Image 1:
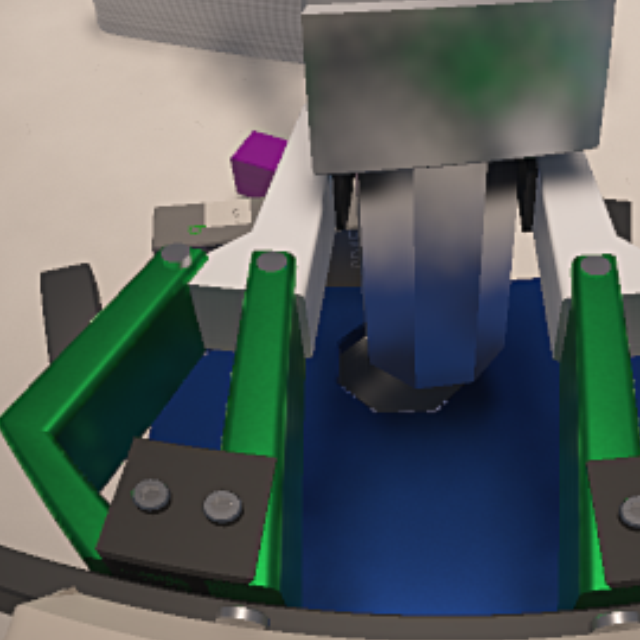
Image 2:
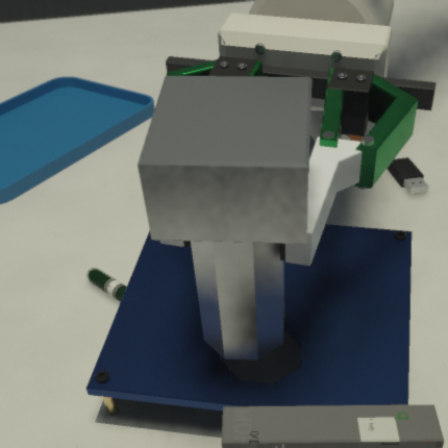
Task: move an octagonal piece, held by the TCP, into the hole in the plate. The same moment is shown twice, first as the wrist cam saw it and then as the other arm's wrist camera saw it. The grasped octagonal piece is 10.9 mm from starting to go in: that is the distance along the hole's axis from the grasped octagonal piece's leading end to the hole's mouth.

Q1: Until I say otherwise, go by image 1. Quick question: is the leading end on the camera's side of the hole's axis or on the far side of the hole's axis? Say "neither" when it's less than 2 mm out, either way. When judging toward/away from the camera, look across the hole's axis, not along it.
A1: neither
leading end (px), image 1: x=432, y=336
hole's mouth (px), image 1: x=402, y=360
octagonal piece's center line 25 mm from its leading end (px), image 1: x=433, y=264
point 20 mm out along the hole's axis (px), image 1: x=401, y=308
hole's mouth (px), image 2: x=262, y=350
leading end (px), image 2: x=244, y=328
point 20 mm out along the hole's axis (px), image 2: x=261, y=318
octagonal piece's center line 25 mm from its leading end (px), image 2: x=242, y=286
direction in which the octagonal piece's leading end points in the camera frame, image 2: [0.03, 0.67, 0.74]
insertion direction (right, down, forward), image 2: [0.03, 0.67, 0.74]
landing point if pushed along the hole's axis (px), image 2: x=245, y=345
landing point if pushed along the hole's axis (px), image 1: x=432, y=363
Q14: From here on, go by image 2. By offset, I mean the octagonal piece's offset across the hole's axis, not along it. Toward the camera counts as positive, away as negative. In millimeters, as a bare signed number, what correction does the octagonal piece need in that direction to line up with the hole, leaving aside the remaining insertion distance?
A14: 3.0
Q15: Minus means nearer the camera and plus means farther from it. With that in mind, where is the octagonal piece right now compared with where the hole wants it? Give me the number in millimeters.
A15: +3.0 mm
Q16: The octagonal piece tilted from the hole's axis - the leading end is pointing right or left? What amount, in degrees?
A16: 0°
